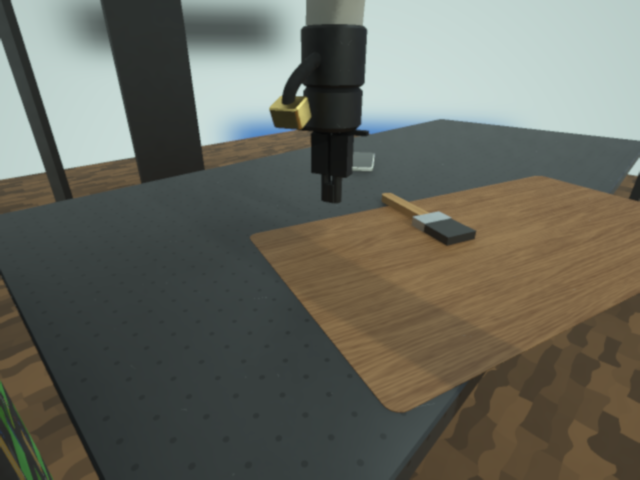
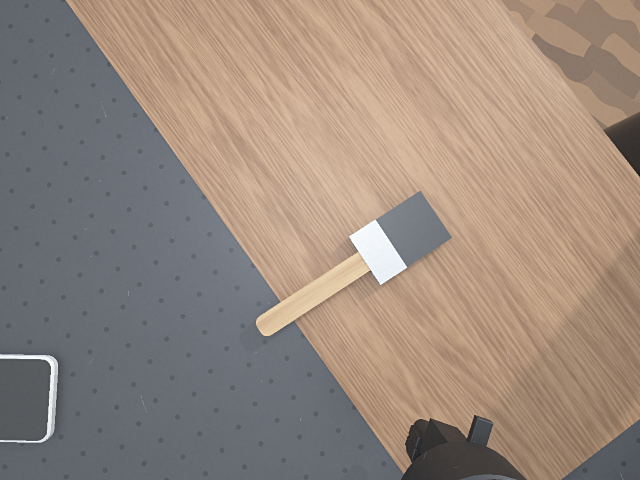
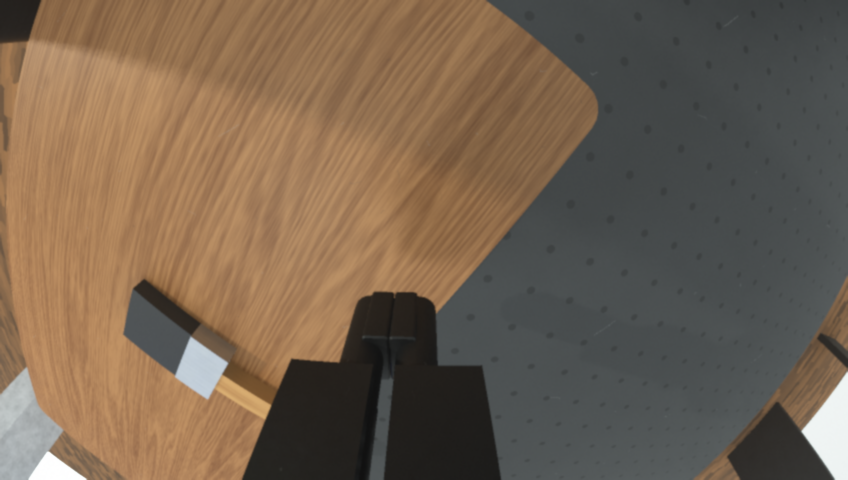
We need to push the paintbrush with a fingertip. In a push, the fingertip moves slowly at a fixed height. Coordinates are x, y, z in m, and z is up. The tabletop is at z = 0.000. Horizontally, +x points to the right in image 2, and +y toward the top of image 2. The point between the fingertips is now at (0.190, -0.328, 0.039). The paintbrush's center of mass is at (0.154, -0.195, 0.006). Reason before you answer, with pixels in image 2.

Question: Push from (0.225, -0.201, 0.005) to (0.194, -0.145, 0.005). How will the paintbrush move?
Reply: Center of mass: (365, 259)
Path: (450, 267) to (412, 201)
Looking along the push, its line passes 0.059 m right of the center of mass.
Pushing on the right turns it counterclockwise.
Answer: It slides, and turns counterclockwise by about 30° (seen from above).
